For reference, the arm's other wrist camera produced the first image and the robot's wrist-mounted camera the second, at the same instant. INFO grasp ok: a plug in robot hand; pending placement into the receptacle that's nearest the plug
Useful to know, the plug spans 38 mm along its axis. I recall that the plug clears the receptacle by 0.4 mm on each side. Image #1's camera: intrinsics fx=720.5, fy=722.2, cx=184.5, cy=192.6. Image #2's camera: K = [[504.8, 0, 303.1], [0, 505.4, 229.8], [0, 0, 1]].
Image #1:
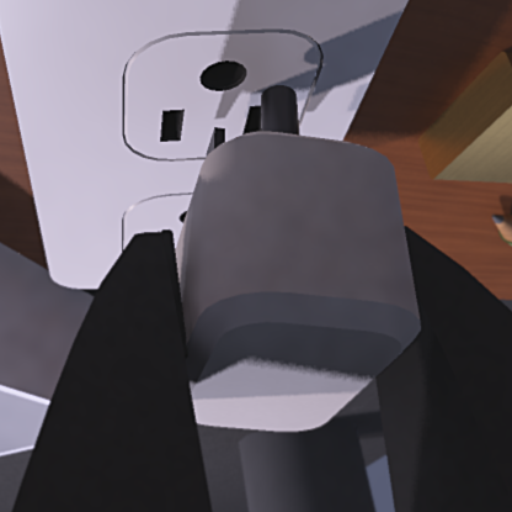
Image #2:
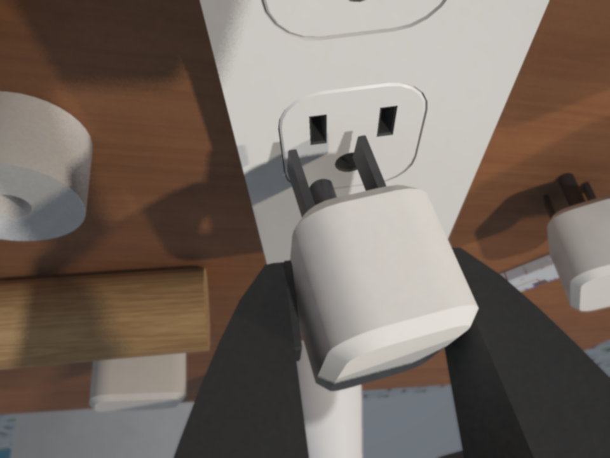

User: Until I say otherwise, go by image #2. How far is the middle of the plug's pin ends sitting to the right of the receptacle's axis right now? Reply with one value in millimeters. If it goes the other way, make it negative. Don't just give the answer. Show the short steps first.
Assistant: Tip at (322, 167), receptacle at (351, 143)
Gap along the axis ≈ 4.3 mm
Pushed straight in, it lands at (319, 149)
Its miss has a component of 32.7 px left
Scale that way ≈ 5.21 px/mm
Offset = 32.7 / 5.21 = 6.3 mm
Final answer: -6.3

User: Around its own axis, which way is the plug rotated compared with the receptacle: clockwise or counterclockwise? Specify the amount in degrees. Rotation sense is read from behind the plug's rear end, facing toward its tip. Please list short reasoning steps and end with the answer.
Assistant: Across its tip, its midline runs from (286, 175) to (357, 160)
Matched to the receptacle, that would run from (286, 177) to (358, 158)
So it's rolled about 5° clockwise
Final answer: 5 deg clockwise

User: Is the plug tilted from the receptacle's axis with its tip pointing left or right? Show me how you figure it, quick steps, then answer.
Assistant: Tip at (322, 167)
30 mm back along its center line: (375, 316)
If it were straight, that would be at (348, 318)
The difference has a component of 26.6 px right
At about 6.19 px/mm, that's 26.6 / 6.19 = 4.3 mm
Its rear end leans asin(4.3 / 30) = 8° that way, so its tip points left
Final answer: Left
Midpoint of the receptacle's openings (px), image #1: (218, 102)
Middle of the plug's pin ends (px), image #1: (267, 122)
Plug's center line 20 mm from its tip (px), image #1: (272, 246)
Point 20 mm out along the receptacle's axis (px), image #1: (240, 227)
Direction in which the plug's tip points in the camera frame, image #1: [0.03, -0.82, 0.57]
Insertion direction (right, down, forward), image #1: [-0.12, -0.86, 0.49]
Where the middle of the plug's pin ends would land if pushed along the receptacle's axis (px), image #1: (261, 98)

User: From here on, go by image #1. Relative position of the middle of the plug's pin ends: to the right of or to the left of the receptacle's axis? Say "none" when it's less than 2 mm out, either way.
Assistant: Right

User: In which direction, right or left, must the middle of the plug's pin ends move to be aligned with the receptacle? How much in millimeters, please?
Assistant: 6.2 mm left

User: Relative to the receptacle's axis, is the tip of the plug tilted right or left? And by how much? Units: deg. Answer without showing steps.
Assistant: 7 deg right

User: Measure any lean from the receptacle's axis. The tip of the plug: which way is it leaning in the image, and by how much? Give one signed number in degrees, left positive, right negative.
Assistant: -7°
